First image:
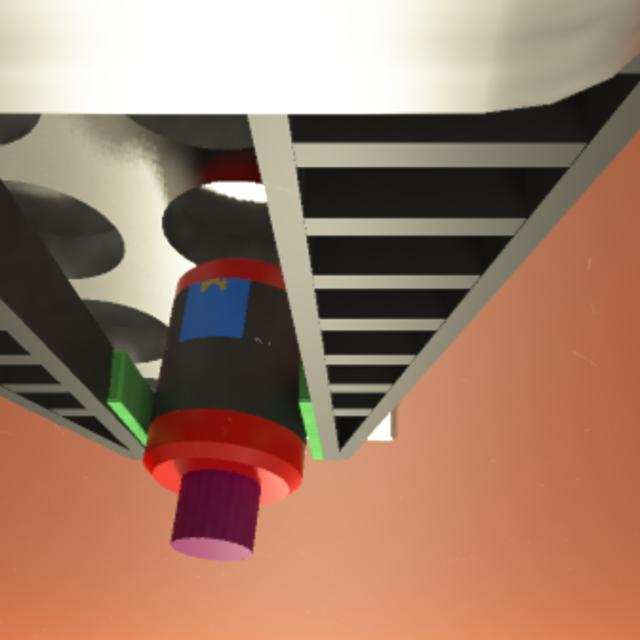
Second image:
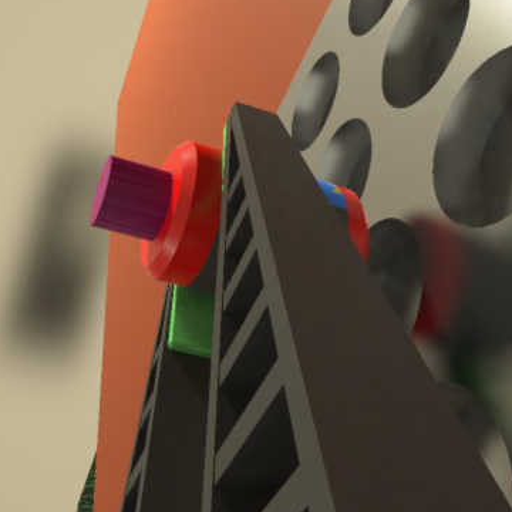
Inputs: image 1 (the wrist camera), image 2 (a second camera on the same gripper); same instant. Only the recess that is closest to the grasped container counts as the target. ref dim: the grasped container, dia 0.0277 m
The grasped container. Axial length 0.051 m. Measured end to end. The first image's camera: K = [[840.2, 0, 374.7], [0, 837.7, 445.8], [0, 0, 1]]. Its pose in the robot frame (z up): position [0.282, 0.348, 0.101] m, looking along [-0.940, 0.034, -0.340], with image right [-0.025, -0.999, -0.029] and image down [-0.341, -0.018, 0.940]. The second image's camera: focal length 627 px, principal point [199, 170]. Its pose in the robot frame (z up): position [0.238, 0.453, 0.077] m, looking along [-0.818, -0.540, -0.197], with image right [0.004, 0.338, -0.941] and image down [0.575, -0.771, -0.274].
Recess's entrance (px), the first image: [249, 236]
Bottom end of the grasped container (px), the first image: [250, 294]
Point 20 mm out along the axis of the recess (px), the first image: [240, 332]
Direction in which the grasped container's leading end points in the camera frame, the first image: [0.07, -0.92, 0.39]
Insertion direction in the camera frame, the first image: [0.03, -0.94, 0.34]
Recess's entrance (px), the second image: [374, 294]
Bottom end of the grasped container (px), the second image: [336, 254]
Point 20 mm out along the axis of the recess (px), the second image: [284, 270]
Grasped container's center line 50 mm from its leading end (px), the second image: [106, 191]
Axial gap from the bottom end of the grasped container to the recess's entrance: 7.3 mm
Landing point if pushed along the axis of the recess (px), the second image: [366, 262]
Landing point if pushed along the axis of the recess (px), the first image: [253, 261]
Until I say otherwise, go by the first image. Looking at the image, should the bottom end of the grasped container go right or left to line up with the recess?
Left
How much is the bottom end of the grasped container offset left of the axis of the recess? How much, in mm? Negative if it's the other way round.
-1.2
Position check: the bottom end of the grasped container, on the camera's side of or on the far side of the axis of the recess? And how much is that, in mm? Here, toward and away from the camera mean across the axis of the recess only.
Far side, 8.5 mm
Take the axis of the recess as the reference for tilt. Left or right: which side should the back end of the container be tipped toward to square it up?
Right
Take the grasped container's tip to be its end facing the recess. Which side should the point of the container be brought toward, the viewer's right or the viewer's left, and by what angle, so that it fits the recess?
The viewer's left, 3°
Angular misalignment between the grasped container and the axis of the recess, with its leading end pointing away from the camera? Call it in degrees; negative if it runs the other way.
3
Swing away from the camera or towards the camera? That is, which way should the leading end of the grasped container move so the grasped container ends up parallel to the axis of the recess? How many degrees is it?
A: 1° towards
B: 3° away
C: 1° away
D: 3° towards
D
